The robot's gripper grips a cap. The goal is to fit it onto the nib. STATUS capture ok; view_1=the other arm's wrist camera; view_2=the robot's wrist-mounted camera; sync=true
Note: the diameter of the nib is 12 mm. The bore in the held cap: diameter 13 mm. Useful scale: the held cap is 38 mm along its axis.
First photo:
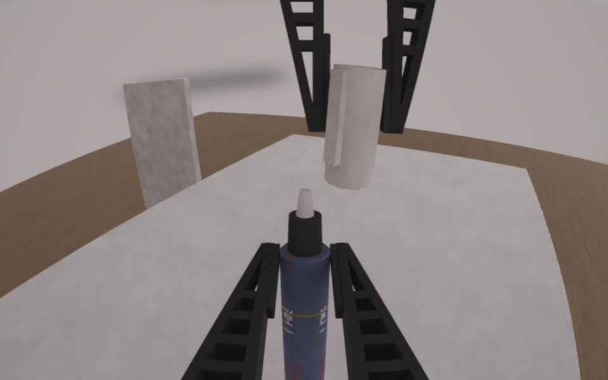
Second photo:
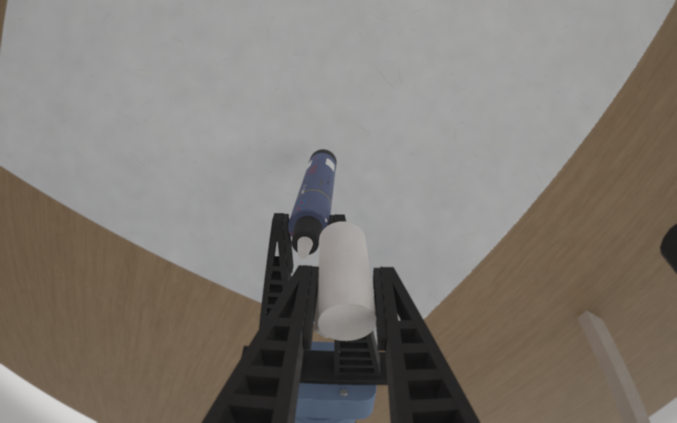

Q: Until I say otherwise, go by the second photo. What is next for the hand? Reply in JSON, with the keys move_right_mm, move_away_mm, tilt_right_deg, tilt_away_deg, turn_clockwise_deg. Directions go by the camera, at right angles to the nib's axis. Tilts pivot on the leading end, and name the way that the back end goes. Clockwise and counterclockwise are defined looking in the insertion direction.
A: {"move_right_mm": -13.5, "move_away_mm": 9.2, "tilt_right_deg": -4, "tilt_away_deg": -8, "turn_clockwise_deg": 0}

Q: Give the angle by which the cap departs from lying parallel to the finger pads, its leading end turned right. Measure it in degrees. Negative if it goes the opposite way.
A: -3.4
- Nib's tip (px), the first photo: (305, 189)
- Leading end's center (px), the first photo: (347, 179)
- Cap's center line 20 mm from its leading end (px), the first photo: (354, 122)
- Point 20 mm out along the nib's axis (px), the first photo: (305, 127)
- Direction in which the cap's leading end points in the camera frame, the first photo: [-0.06, 0.90, 0.43]
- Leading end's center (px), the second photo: (342, 240)
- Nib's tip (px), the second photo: (302, 254)
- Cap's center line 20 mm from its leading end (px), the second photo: (344, 278)
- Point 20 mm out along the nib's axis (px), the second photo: (295, 286)
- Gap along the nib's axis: 1.4 mm
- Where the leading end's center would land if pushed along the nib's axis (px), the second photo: (342, 238)
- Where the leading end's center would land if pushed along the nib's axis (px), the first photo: (347, 183)

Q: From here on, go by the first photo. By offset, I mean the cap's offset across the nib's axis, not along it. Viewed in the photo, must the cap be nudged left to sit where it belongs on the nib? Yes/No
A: Yes

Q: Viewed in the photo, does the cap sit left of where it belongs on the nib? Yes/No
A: No

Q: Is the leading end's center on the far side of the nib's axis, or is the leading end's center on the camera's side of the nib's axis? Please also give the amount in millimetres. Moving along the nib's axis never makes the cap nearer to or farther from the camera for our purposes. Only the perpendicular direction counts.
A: 8.5 mm to the far side

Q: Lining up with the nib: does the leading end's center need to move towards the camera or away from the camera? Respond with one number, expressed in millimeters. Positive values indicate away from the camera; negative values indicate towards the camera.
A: -8.5
